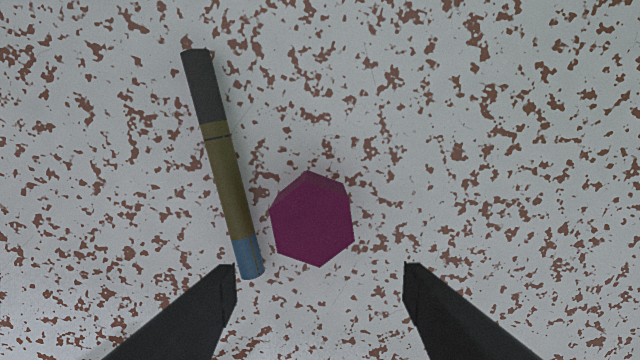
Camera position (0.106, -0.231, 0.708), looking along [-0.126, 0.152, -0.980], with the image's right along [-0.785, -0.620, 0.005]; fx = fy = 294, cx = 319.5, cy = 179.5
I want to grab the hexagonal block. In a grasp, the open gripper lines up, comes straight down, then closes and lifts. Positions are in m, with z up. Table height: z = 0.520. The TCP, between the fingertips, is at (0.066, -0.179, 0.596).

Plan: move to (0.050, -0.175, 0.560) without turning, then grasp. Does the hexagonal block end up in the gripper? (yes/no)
no

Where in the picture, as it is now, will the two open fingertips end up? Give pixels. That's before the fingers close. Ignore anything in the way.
(272, 268) and (399, 267)

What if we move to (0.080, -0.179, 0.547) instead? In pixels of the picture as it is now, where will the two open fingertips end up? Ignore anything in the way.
(239, 221) and (359, 220)

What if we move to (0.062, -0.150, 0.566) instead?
(225, 295) and (355, 294)

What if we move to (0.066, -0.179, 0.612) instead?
(224, 305) and (415, 304)

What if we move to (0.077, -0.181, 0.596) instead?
(214, 263) and (383, 262)

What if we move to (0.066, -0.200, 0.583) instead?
(270, 233) and (424, 232)

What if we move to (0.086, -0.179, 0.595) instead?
(195, 251) and (363, 250)

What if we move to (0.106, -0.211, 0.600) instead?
(191, 164) and (379, 163)

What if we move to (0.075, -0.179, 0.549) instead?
(245, 227) and (366, 226)
